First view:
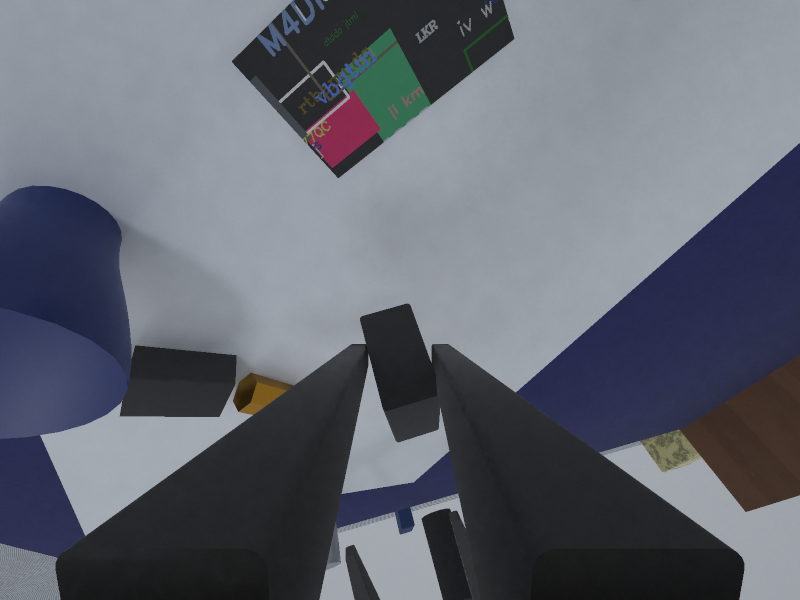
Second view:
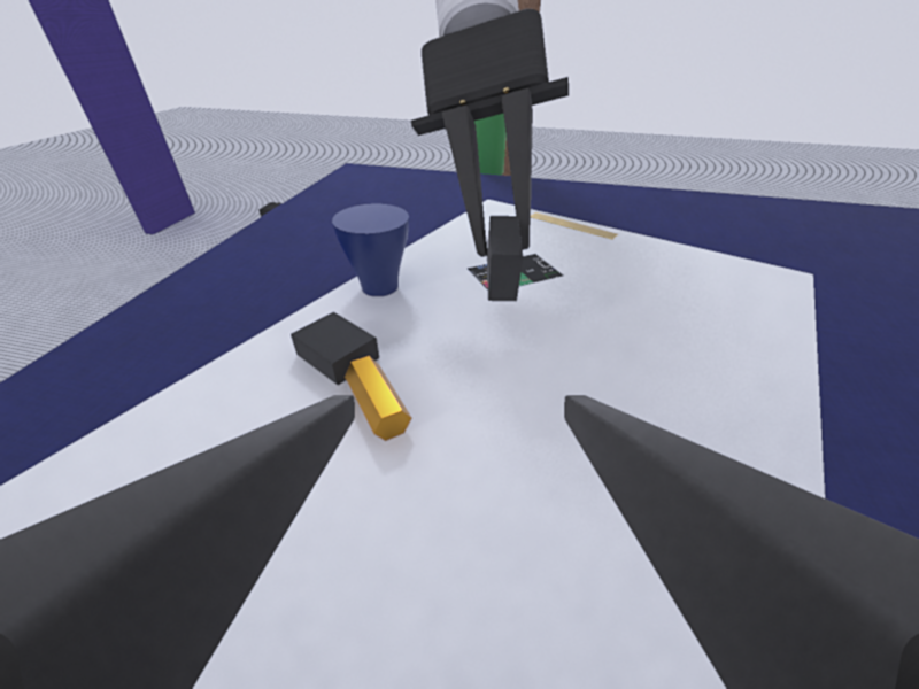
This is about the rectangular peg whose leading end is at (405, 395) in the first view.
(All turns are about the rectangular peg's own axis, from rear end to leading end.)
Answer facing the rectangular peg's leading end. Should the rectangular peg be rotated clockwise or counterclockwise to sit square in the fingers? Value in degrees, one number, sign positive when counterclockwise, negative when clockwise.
16
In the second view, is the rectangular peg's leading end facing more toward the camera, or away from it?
toward
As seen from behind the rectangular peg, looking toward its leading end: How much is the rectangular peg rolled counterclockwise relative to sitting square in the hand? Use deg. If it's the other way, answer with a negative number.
16
